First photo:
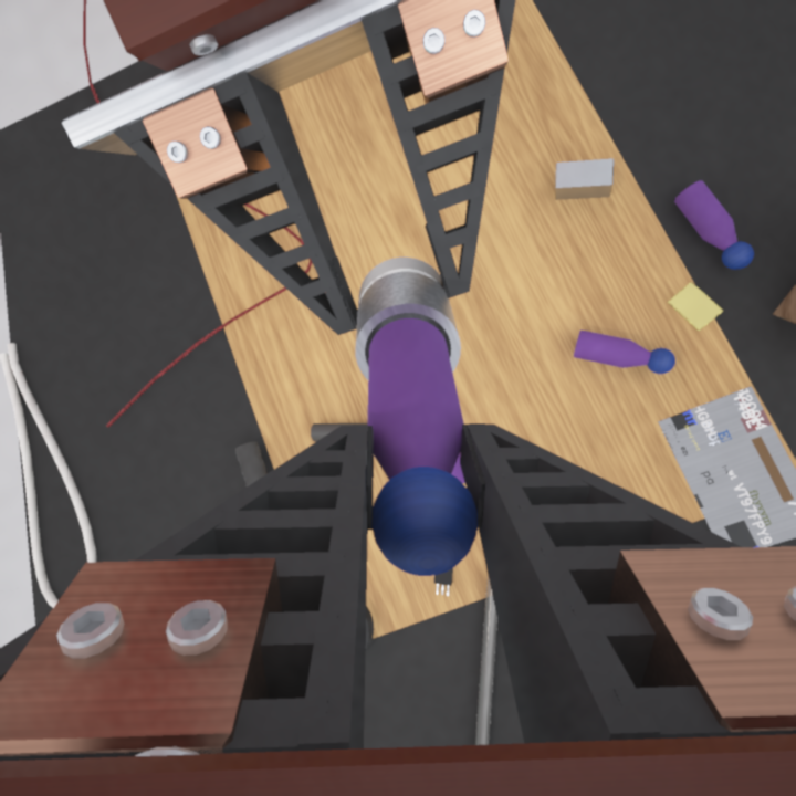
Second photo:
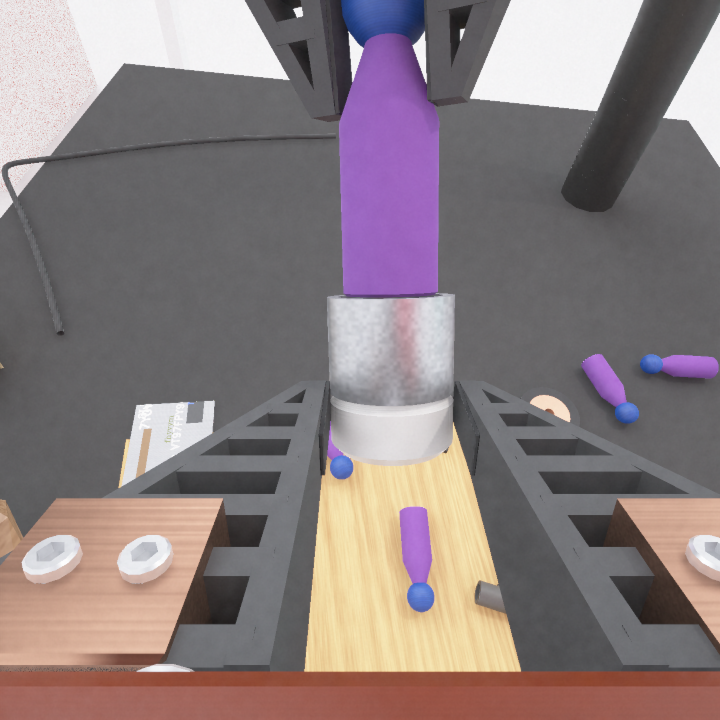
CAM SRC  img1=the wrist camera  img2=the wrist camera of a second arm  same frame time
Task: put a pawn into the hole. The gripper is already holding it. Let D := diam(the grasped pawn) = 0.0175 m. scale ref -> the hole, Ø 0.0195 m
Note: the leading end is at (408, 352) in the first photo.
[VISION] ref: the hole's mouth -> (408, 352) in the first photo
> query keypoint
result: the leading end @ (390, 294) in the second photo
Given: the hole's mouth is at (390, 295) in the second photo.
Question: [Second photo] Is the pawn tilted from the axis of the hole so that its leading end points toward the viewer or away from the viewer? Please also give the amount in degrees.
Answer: 0 deg
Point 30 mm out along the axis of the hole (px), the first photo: (416, 437)
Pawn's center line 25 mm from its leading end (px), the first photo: (414, 420)
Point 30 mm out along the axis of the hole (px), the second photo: (388, 123)
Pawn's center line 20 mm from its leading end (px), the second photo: (389, 182)
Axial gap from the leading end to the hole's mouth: 0.000 m
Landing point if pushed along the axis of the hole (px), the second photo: (390, 295)
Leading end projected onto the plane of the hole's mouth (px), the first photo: (408, 352)
